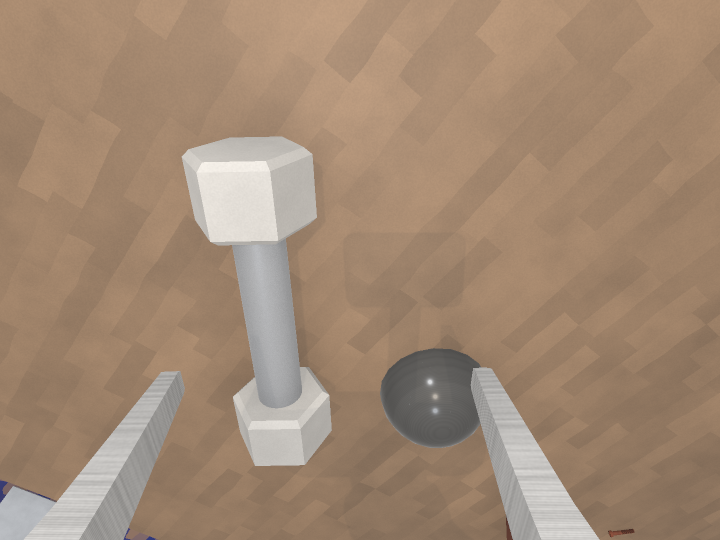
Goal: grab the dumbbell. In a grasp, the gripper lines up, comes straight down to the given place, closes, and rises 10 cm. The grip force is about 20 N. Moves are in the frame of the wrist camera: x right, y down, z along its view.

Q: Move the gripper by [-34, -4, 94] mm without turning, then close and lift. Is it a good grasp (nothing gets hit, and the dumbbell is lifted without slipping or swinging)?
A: Yes.

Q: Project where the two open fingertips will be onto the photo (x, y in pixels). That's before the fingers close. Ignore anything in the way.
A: [190, 325] and [358, 323]
